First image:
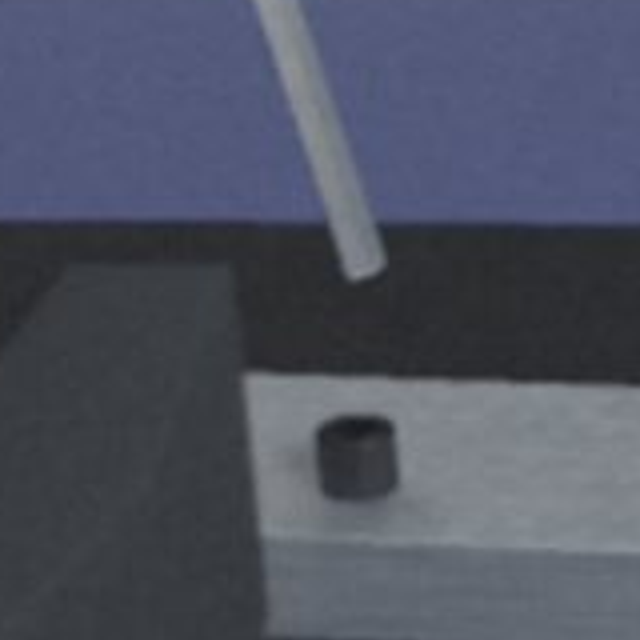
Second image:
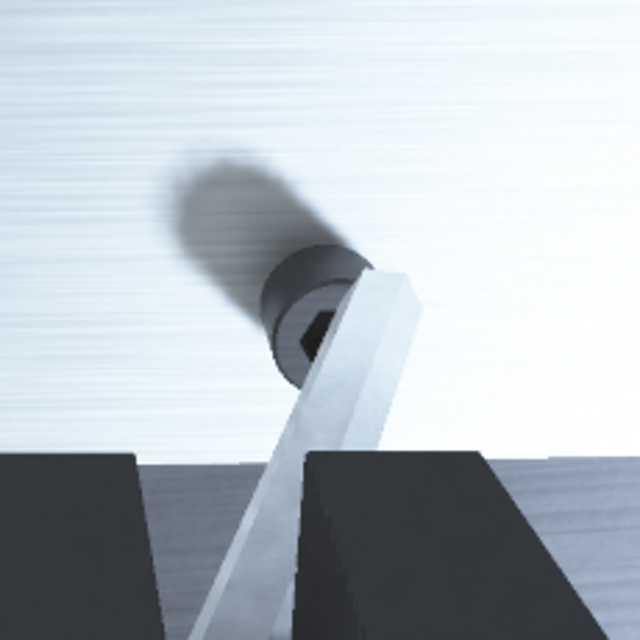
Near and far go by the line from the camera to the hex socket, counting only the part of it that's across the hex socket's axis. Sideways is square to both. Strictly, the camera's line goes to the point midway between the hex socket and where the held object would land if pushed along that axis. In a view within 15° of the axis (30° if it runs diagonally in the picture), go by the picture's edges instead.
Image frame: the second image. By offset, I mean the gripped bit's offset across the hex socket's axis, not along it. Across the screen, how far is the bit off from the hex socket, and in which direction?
4.5 mm to the right

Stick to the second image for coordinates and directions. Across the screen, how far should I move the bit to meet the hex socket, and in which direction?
4.5 mm to the left

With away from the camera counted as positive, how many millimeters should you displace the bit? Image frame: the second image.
10.0 mm

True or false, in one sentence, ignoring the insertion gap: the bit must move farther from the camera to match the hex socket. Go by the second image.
True, it must move farther from the camera.

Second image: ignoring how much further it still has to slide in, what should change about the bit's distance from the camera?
make it farther

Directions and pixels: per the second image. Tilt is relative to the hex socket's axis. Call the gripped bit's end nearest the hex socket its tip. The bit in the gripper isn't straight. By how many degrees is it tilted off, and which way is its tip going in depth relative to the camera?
12°, tip away from the camera

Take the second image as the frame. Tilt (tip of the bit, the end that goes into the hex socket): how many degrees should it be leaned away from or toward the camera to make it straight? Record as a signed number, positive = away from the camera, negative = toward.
-12°

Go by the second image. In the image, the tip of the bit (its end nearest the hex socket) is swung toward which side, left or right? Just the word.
right

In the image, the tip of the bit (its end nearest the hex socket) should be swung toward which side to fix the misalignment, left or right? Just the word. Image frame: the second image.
left

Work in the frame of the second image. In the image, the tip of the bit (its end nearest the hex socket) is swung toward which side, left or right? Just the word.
right
